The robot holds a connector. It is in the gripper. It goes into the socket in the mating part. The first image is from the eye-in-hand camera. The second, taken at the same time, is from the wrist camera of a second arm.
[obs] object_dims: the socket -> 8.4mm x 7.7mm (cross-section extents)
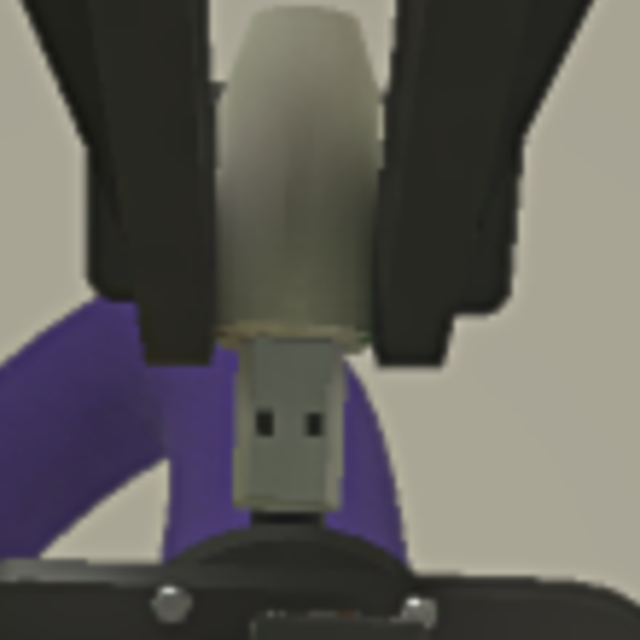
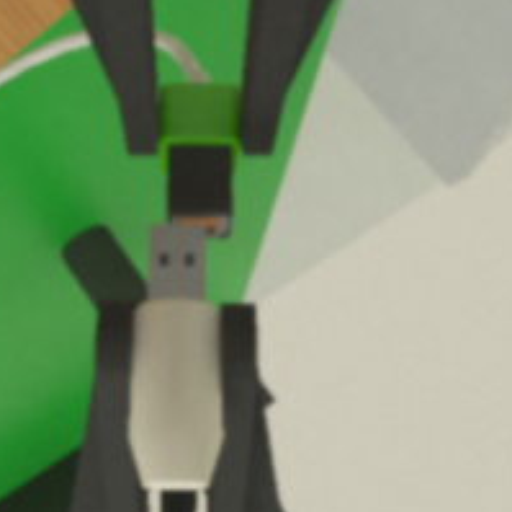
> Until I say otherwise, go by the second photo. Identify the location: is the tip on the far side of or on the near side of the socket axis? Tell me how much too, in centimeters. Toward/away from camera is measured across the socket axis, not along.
near side, 1.51 cm

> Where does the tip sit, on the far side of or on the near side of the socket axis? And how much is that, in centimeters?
near side, 1.51 cm

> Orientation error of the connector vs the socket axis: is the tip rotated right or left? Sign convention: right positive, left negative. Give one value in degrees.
0.0

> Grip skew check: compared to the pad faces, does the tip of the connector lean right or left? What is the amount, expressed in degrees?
left, 1.2 degrees

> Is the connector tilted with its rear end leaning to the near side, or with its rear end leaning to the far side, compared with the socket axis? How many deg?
near side, 2.1 degrees
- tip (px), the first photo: (286, 507)
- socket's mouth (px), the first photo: (337, 615)
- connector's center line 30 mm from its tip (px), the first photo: (301, 103)
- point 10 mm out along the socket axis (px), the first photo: (343, 462)
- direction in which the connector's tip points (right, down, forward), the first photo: [-0.04, 1.00, -0.01]
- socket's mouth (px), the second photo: (199, 227)
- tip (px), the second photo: (177, 234)
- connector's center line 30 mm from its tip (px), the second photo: (176, 439)
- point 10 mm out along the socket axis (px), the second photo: (199, 283)
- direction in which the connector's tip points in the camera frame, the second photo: [0.00, -0.93, 0.37]
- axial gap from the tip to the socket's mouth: 0.78 cm
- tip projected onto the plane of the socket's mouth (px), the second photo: (177, 186)
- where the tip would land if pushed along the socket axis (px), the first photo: (282, 612)
